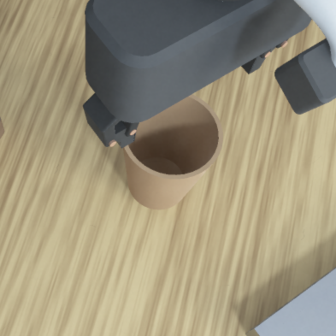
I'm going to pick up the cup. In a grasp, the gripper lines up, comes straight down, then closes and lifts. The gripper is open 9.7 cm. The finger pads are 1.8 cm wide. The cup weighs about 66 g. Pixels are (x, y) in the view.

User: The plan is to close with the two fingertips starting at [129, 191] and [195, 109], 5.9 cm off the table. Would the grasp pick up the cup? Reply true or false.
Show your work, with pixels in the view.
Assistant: Way in: clear.
The fingers overlap it by 3.1 cm from their tips.
Width at the pads: 7.9 cm
Once gripped, the pads press on it about 5° from head-on.
Weight: about 66 g
Center of mass: [163, 161], 0.4 cm horizontally from the middle of where it's gripped
The pads can hold that.
Answer: true
